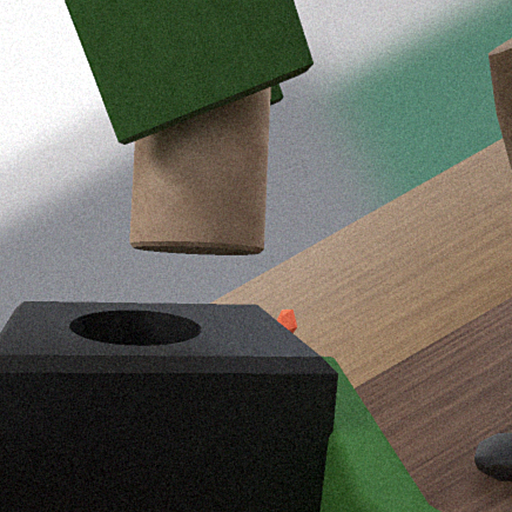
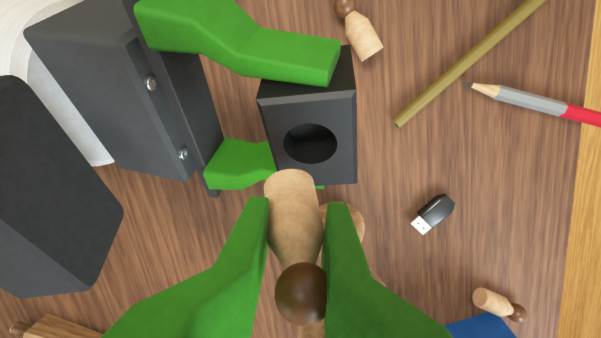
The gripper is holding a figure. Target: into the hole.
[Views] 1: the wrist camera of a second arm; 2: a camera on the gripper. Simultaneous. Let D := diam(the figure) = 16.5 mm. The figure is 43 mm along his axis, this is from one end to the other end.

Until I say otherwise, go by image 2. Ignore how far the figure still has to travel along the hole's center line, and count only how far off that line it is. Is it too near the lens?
No

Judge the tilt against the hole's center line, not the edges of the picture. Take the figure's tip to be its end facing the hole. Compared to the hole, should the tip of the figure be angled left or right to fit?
Right.

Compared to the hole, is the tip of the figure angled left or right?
Left.

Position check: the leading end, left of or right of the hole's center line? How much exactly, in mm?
left, 6 mm

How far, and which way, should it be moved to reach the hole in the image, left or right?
6 mm right
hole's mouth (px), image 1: (135, 325)
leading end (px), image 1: (195, 251)
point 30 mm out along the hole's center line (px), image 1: (143, 102)
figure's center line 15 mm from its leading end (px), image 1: (201, 130)
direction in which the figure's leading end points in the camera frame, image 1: [-0.05, 1.00, -0.04]
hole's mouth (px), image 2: (310, 145)
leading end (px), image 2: (288, 184)
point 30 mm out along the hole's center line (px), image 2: (306, 219)
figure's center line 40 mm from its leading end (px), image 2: (306, 311)
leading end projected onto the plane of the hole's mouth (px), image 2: (291, 160)
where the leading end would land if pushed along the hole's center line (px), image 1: (191, 342)
